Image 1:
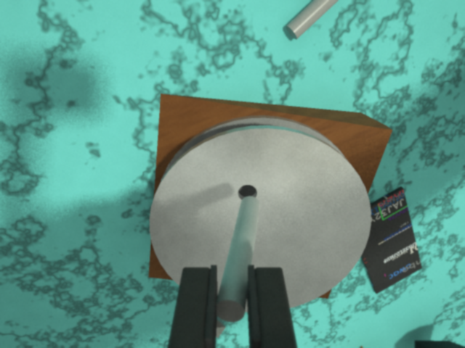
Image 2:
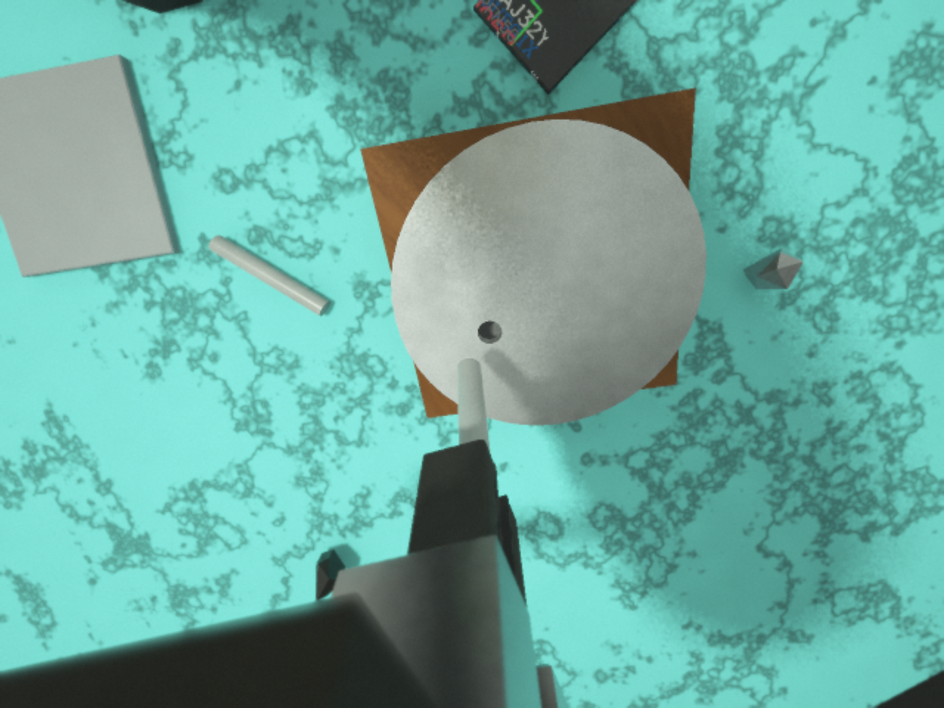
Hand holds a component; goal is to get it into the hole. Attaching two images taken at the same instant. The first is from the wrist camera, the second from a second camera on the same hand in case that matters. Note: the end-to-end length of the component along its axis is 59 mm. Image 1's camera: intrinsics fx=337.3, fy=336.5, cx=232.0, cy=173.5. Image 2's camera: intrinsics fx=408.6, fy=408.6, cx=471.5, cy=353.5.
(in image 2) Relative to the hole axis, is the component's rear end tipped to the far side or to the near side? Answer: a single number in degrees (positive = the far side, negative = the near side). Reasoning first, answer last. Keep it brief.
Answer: If it were straight, the component would be seen about 28° from end-on
It's seen about 36° from end-on
Its rear end leans 36 - 28 = 8° to the far side, so its leading end points to the near side
Final answer: 8

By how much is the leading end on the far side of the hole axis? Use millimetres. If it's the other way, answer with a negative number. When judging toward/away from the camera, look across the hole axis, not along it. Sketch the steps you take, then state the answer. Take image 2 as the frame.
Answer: Image 2: leading end at (469, 368), hole at (489, 332)
Image 1: leading end at (250, 204), hole at (247, 193)
Let g be the gap along the axis, d the offset away from image 2's camera, and s the offset to the right in image 2
s ≈ -8.3 mm
In image 2 it looks 11.7 mm out along the axis: 0.39 g + 0.92 d + 0.06 s = 11.7
In image 1 it looks 5.1 mm out along the axis: 0.49 g - 0.31 d + 0.82 s = 5.1
Solving: g = 25.8 mm, d = 2.3 mm
Final answer: 2.3

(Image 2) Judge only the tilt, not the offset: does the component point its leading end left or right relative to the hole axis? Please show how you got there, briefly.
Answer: Leading end at (469, 368)
30 mm back along its center line: (473, 429)
If it were straight, that would be at (468, 417)
The difference has a component of 3.8 px right
At about 3.49 px/mm, that's 3.8 / 3.49 = 1.1 mm
Its rear end leans asin(1.1 / 30) = 2° that way, so its leading end points left
Final answer: left

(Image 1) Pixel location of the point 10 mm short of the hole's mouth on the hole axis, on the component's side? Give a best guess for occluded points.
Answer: (248, 203)

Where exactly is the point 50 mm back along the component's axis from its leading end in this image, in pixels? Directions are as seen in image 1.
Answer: (234, 288)

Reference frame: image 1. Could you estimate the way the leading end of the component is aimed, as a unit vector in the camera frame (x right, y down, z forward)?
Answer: [0.15, -0.43, 0.89]

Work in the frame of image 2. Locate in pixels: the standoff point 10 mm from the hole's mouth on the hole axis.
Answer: (490, 342)

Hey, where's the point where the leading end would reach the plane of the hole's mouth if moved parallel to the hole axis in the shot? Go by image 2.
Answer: (469, 338)

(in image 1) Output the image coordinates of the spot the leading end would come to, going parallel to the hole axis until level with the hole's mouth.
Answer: (247, 178)
